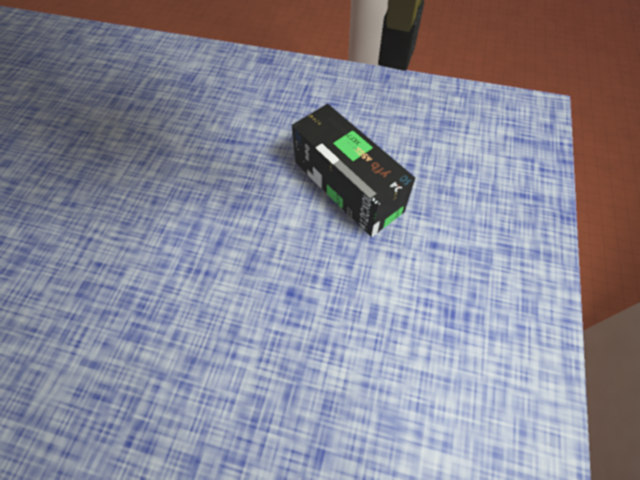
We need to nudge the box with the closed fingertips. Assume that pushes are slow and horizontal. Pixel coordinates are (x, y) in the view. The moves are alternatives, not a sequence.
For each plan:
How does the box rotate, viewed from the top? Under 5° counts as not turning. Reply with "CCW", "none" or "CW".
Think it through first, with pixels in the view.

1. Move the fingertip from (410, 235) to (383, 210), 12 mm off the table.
Center of mass: (349, 169)
The line of the push goes through the center of mass.
That leaves almost no lever to turn it.
Answer: none

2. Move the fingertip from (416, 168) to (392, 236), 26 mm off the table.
Center of mass: (349, 169)
Looking along the push, its line passes 51 mm left of the center of mass.
Pushing on the left turns it clockwise.
Answer: CW

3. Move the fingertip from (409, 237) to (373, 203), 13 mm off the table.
Center of mass: (349, 169)
Looking along the push, its line passes 3 mm left of the center of mass.
That leaves almost no lever to turn it.
Answer: none

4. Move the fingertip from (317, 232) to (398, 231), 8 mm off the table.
Center of mass: (349, 169)
Looking along the push, its line passes 50 mm right of the center of mass.
Pushing on the right turns it counterclockwise.
Answer: CCW

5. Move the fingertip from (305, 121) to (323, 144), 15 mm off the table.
Center of mass: (349, 169)
The line of the push goes through the center of mass.
That leaves almost no lever to turn it.
Answer: none
